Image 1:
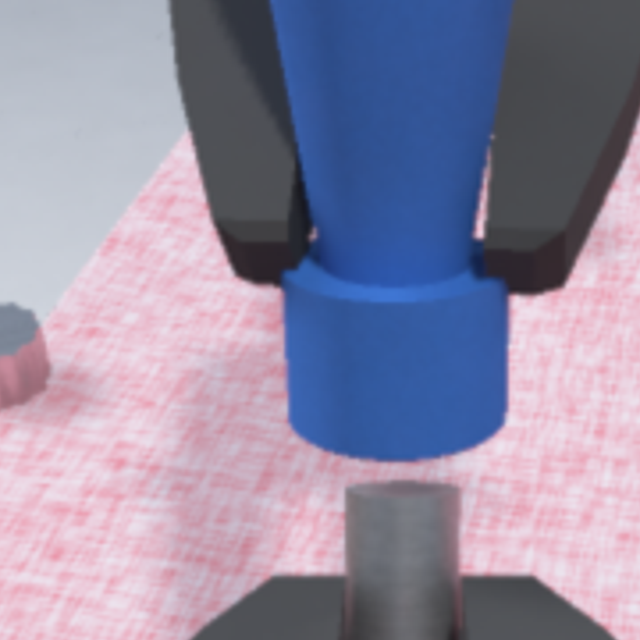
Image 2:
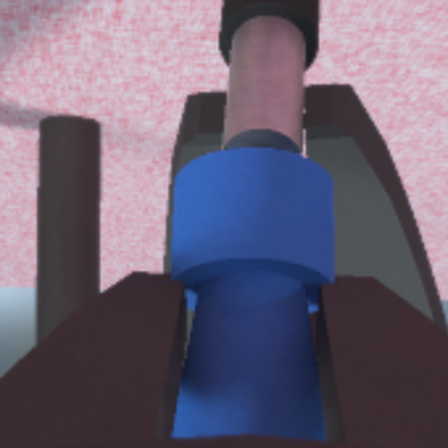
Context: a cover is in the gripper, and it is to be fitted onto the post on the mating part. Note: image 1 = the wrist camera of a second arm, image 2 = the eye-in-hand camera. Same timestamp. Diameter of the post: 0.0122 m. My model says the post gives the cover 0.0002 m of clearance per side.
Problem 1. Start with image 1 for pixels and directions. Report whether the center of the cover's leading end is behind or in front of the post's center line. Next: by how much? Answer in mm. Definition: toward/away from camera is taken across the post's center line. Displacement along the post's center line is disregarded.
behind, 1.8 mm
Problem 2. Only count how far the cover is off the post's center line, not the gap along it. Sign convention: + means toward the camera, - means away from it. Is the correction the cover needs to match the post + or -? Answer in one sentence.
The correction is +.
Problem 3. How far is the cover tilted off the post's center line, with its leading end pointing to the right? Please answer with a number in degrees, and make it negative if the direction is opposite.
1
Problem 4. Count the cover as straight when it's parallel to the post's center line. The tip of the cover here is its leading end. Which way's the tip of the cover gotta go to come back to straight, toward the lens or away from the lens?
Toward
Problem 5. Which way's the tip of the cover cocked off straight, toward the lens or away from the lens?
Away
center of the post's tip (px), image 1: (403, 488)
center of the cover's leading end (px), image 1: (397, 415)
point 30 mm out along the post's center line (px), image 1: (403, 191)
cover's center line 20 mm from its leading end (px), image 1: (395, 227)
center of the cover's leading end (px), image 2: (254, 185)
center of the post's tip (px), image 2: (261, 159)
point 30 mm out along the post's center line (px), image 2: (252, 313)
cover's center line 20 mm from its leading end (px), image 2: (251, 314)
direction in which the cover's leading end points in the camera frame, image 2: [0.02, -0.93, 0.37]
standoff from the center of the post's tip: 7.4 mm
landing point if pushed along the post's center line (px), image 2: (256, 151)
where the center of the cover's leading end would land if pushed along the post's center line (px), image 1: (397, 486)
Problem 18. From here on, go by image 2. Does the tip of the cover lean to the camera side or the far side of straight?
It leans to the camera side, by 18°.
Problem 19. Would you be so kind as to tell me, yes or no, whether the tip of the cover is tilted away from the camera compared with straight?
No
